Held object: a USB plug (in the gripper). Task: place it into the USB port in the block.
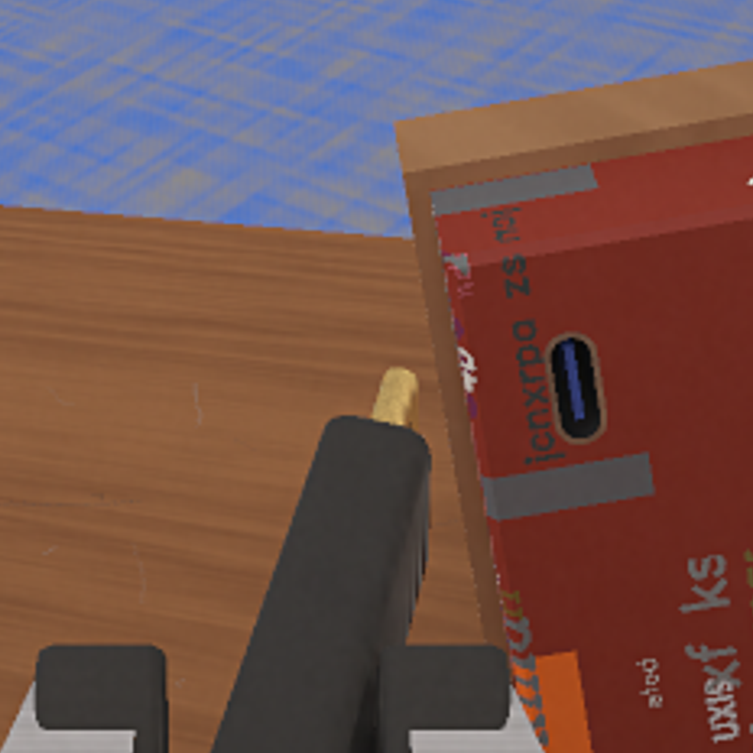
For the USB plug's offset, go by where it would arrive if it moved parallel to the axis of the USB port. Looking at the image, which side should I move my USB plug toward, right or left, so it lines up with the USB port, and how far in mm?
Right, 13.0 mm
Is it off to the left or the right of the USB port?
left
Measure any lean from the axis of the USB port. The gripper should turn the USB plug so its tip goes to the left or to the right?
So the tip goes to the left.
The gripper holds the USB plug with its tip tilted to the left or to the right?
The tip is tilted to the right.
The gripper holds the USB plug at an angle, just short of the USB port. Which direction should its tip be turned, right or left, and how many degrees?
Left, 19 degrees
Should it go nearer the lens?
No
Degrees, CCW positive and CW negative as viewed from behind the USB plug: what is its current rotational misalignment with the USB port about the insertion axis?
-11°
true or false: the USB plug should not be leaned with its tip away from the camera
false
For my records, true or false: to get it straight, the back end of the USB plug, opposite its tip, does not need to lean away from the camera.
True
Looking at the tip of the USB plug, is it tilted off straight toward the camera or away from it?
Toward
